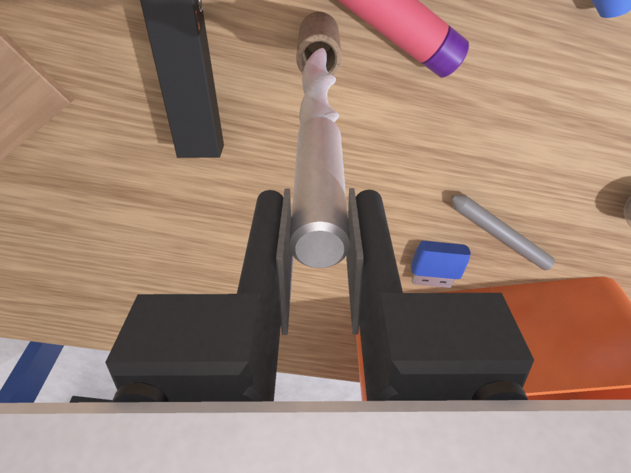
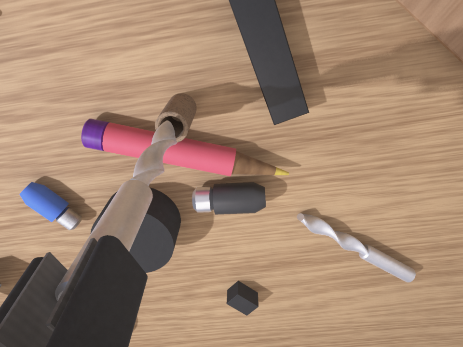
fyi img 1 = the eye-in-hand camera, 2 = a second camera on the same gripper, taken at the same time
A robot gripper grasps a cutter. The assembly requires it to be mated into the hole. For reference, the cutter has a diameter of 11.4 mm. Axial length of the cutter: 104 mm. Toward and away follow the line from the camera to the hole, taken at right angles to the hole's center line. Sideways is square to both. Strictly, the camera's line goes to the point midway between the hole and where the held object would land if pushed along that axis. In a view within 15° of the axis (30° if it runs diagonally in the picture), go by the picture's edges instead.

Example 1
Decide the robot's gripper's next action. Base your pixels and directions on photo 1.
It's lined up and straight, so slide it straight in.
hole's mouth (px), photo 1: (319, 58)
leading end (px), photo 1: (318, 63)
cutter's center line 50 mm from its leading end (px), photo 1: (319, 123)
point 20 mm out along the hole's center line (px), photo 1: (319, 78)
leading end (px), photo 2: (169, 131)
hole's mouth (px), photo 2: (171, 127)
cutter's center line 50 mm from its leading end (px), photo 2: (142, 181)
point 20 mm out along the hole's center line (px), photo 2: (163, 143)
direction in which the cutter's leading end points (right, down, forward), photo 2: [0.02, -0.49, 0.87]
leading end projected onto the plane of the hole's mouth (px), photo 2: (171, 127)
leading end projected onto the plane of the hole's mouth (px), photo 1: (318, 59)
